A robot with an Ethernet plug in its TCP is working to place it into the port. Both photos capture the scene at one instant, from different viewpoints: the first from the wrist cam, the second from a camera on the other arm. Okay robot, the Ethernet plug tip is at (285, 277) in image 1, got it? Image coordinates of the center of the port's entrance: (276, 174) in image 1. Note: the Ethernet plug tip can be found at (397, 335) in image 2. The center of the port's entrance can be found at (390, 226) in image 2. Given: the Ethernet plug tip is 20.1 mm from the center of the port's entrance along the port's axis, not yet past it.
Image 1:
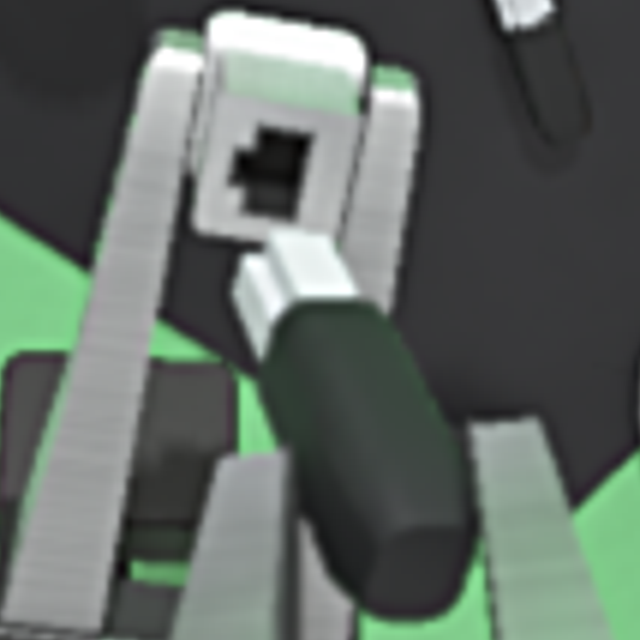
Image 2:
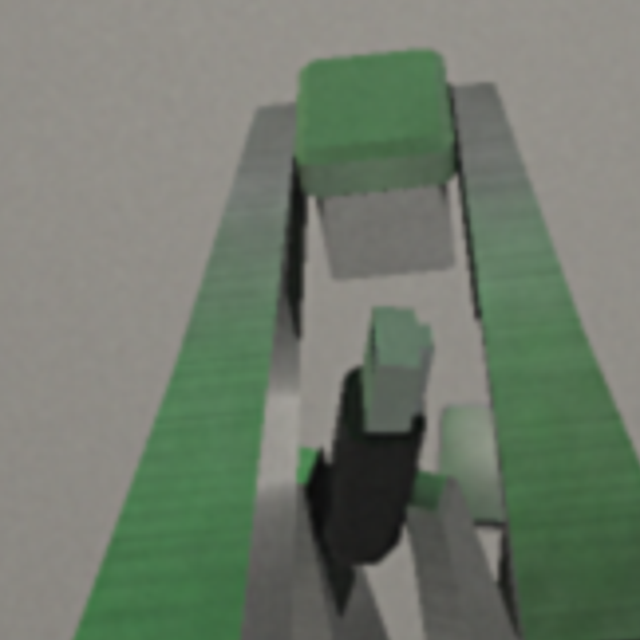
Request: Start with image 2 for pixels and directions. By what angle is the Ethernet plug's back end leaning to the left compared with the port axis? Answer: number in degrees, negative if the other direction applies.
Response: 14.0
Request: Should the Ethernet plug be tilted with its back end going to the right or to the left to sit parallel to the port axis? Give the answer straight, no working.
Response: Right
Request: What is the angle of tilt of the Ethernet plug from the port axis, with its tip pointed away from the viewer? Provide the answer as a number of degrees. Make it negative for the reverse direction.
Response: 1.4
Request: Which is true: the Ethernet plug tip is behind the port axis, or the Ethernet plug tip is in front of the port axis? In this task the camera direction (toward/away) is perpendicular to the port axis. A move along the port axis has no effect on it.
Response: In front
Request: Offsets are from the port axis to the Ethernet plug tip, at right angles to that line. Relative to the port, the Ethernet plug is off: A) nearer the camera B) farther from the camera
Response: A
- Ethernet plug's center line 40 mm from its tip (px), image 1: (390, 508)
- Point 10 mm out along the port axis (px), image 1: (277, 210)
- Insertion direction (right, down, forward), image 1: [-0.06, -0.45, 0.89]
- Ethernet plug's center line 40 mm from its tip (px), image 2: (364, 500)
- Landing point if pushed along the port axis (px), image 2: (382, 243)
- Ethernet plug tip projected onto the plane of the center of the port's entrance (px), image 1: (282, 198)
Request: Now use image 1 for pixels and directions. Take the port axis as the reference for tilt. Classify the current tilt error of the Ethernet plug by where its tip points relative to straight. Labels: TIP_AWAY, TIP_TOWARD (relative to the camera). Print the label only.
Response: TIP_TOWARD
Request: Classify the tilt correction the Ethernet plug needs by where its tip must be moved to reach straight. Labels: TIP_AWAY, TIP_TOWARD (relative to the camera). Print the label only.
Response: TIP_AWAY
